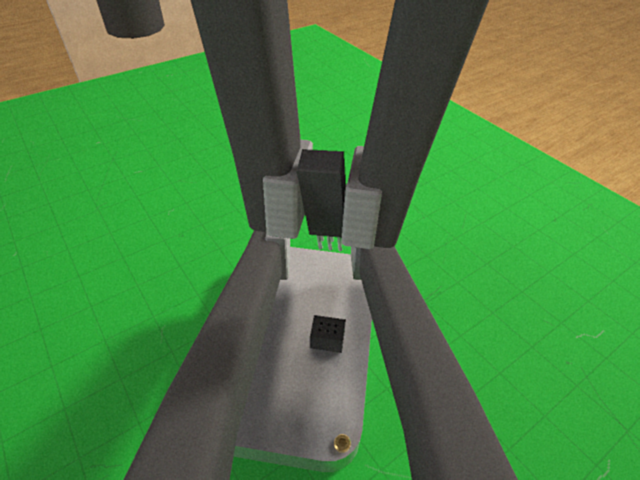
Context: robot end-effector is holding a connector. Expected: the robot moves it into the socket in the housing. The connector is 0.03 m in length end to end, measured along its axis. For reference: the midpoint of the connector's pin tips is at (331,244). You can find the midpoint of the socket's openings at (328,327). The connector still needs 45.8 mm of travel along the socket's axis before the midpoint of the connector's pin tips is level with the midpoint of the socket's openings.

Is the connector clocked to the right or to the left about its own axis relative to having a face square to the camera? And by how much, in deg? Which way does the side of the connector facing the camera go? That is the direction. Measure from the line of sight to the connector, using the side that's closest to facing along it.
14 deg left
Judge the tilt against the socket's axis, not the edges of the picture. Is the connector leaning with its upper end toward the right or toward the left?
Its upper end is leaning toward the left.
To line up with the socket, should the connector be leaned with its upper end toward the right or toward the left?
Its upper end should be leaned toward the right.
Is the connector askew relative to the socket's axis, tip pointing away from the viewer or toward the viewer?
away
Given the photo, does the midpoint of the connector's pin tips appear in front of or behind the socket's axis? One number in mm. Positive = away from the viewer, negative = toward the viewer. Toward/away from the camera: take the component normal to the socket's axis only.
-5
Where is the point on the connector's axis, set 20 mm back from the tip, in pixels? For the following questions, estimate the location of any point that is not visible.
(324,193)
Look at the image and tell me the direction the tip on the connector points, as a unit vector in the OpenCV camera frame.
[0.09, 0.56, 0.83]
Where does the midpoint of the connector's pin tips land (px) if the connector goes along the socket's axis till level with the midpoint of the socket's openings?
(326,339)
